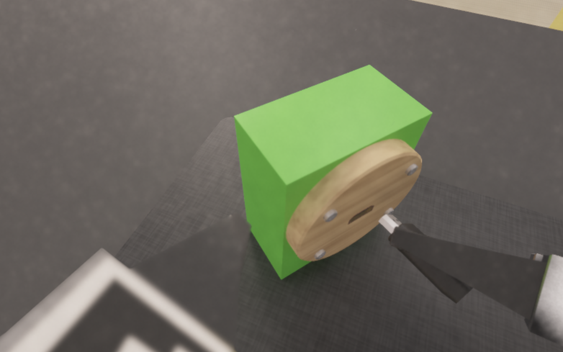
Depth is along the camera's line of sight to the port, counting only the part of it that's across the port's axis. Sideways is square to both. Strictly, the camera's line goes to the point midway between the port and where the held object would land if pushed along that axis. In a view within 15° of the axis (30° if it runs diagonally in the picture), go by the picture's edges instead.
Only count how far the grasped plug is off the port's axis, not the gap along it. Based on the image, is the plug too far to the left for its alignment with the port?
No

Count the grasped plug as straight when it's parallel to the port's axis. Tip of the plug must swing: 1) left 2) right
2

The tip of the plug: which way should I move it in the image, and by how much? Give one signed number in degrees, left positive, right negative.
-4°

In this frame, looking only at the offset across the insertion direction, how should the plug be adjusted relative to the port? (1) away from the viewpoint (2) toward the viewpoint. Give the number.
1

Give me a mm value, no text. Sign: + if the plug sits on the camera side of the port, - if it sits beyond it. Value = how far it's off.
2.8

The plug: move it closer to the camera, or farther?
Farther
